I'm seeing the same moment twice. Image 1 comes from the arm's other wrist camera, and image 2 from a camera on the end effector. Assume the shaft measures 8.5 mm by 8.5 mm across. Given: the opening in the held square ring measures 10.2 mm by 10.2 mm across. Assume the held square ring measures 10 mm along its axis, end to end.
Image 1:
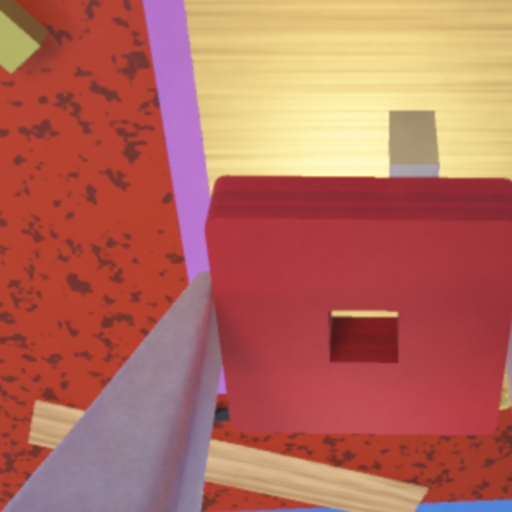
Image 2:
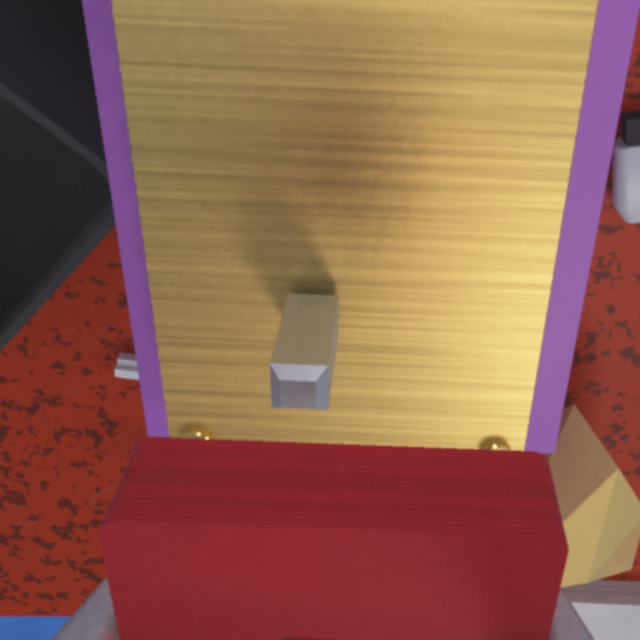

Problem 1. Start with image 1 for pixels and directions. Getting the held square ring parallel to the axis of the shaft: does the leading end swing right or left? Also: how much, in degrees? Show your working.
Leading end at (364, 291)
10 mm back along its center line: (363, 336)
If it were straight, that would be at (364, 336)
The difference has a component of 0.9 px left
At about 6.85 px/mm, that's 0.9 / 6.85 = 0.1 mm
Its tail end leans asin(0.1 / 10) = 1° that way, so its leading end points right
Answer: Left, 1°
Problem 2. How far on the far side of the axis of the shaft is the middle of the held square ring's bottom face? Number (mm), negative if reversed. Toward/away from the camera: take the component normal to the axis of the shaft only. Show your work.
Image 1: leading end at (364, 291), shaft at (414, 190)
Image 2: leading end at (340, 578), shaft at (297, 394)
Let g be the gap along the axis, d the offset away from image 1's camera, and s the offset to the right in image 1
s ≈ -8.6 mm
In image 1 it looks 14.7 mm out along the axis: 0.57 g + 0.82 d + 0.04 s = 14.7
In image 2 it looks 19.2 mm out along the axis: 0.68 g - 0.72 d + 0.15 s = 19.2
Solving: g = 28.5 mm, d = -1.5 mm
Answer: -1.5
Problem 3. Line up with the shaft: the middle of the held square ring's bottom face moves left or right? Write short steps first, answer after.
Leading end at (364, 291), shaft at (414, 190)
Gap along the axis ≈ 28.6 mm
Pushed straight on, it lands at (365, 184)
Its miss has a component of 49.4 px left
Scale that way ≈ 5.74 px/mm
Offset = 49.4 / 5.74 = 8.6 mm
Answer: Right
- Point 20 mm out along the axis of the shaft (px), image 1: (419, 262)
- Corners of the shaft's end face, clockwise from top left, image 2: (279, 380), (315, 381), (315, 408), (280, 407)
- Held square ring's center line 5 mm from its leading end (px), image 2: (337, 620)
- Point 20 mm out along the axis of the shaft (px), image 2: (276, 506)
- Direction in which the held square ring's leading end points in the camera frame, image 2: [0.00, -0.46, 0.89]
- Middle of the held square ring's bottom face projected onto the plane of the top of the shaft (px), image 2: (356, 403)
